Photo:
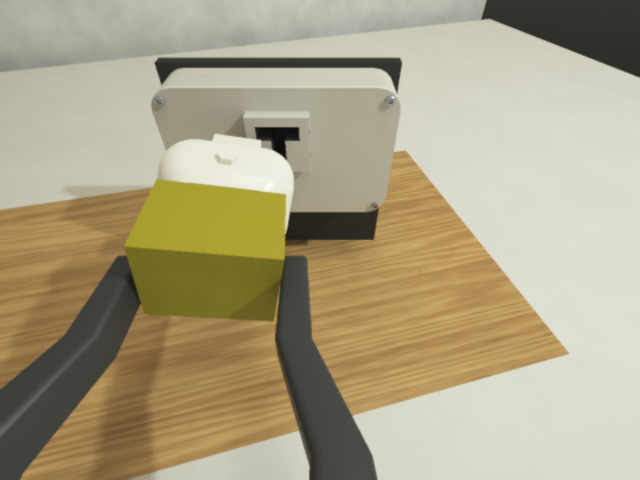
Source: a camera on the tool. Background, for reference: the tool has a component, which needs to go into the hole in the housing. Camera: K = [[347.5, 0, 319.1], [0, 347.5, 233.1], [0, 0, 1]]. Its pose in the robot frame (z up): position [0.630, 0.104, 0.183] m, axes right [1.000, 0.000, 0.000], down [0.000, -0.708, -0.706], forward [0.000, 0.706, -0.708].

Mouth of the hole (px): [278, 146]
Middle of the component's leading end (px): [238, 155]
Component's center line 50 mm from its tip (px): [221, 232]
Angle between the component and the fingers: 3 degrees
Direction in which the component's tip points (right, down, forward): [-0.05, -0.70, 0.71]
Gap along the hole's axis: 9.1 mm
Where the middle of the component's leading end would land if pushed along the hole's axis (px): [241, 145]
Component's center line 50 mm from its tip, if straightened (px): [214, 233]
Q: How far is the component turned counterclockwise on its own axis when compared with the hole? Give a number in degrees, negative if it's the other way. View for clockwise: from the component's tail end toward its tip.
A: -11
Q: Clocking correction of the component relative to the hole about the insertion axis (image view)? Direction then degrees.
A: CCW 11 deg
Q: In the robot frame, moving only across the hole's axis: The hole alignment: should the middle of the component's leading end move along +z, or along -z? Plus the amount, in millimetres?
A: -z, 0.7 mm
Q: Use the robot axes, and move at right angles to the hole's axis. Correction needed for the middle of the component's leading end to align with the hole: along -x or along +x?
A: +x
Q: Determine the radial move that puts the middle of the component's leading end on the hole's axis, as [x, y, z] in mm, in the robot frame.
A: [17.8, 0.0, -0.7]
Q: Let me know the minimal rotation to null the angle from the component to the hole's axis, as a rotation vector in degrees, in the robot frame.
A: [0, 0, -3]
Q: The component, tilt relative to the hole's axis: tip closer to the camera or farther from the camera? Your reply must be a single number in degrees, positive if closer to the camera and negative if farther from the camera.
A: -1
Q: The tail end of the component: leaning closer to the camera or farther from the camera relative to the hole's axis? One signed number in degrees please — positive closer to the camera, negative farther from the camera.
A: 1
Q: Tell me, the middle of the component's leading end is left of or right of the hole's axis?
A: Left
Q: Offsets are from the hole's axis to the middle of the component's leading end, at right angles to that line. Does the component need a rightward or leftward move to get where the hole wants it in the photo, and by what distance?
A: Rightward, 17.2 mm
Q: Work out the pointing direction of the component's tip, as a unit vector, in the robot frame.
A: [-0.05, 1.00, -0.01]
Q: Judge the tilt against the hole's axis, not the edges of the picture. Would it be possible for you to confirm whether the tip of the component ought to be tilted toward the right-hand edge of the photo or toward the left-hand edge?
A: It ought to be tilted toward the right-hand edge.
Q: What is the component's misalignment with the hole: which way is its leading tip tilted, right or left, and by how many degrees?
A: Left, 3 degrees
